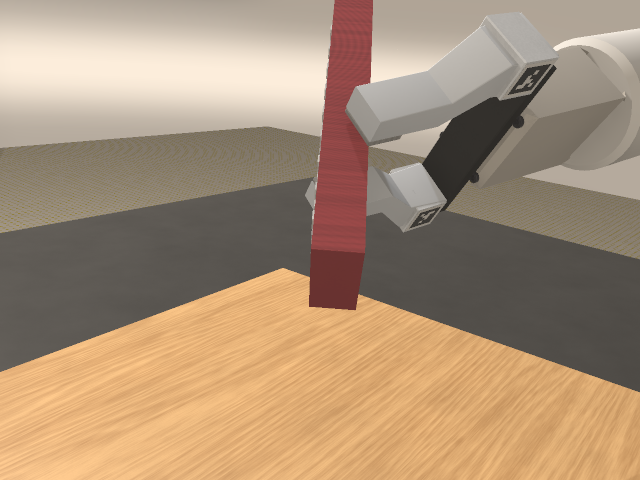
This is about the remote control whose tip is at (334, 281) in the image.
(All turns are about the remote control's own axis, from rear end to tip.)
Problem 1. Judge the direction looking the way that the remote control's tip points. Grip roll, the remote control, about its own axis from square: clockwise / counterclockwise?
Clockwise
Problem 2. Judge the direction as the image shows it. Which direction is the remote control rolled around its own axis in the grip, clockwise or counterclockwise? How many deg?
Counterclockwise, 15°
